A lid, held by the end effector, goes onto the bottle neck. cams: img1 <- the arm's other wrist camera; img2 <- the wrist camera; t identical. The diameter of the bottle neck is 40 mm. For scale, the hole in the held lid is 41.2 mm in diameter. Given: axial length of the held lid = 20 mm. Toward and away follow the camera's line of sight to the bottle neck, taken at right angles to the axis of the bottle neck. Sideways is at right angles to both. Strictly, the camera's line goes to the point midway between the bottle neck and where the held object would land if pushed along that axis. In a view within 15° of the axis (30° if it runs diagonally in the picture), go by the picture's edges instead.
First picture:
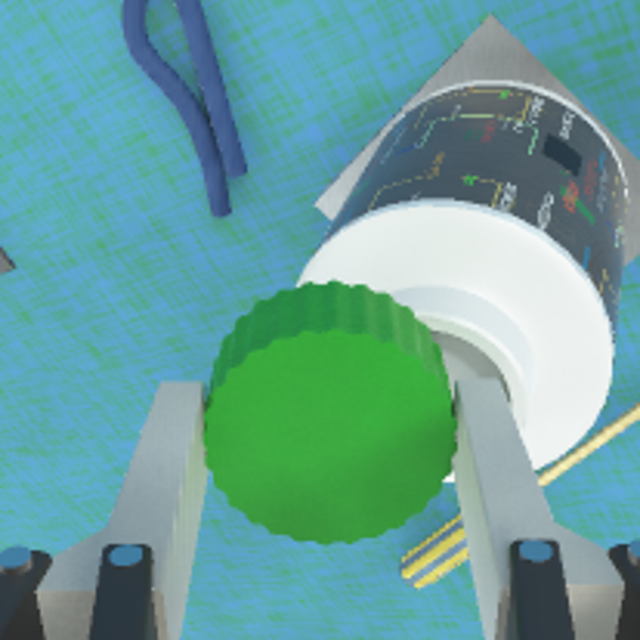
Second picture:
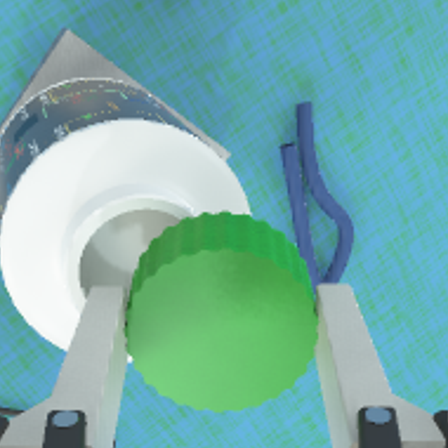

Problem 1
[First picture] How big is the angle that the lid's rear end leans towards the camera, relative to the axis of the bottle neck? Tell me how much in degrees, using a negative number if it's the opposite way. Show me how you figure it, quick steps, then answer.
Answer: Leading end at (329, 388)
10 mm back along its center line: (330, 415)
If it were straight, that would be at (315, 418)
The difference has a component of 7.1 px towards the camera
At about 4.05 px/mm, that's 7.1 / 4.05 = 1.8 mm
Its rear end leans asin(1.8 / 10) = 10° that way, so its leading end points away from the camera
Final answer: 10
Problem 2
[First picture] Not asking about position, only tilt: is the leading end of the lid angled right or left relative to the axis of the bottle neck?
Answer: left
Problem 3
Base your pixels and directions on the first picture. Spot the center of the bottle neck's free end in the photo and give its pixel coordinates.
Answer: (430, 398)
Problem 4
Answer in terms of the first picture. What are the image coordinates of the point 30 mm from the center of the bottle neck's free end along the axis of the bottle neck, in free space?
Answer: (397, 494)
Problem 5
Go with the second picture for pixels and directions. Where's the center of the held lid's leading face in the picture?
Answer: (221, 293)
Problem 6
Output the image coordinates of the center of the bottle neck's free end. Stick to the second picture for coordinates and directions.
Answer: (142, 270)
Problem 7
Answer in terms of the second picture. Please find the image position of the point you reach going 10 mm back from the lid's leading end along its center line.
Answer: (221, 313)
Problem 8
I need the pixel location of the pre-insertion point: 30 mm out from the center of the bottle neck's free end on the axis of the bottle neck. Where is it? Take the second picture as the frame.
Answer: (168, 319)
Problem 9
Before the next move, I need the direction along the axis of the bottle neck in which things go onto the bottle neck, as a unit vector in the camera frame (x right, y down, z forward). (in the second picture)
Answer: [-0.29, -0.41, 0.86]
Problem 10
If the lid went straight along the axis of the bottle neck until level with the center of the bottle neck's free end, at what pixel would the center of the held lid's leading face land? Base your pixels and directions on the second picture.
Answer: (212, 280)
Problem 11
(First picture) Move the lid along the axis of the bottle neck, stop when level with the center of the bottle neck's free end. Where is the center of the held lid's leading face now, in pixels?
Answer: (341, 363)
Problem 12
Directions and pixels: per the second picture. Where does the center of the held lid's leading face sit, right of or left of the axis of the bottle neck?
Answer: right
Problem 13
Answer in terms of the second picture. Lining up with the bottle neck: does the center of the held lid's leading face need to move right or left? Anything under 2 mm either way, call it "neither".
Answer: left
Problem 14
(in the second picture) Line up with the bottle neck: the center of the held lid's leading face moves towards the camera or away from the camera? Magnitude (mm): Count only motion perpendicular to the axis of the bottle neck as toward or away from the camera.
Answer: towards, 13.1 mm
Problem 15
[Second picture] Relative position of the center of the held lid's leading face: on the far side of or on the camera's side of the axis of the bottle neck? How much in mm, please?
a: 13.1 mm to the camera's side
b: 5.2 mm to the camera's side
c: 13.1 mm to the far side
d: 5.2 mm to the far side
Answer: c
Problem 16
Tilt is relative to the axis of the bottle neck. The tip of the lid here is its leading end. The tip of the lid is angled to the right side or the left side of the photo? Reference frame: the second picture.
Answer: It is angled to the right side.
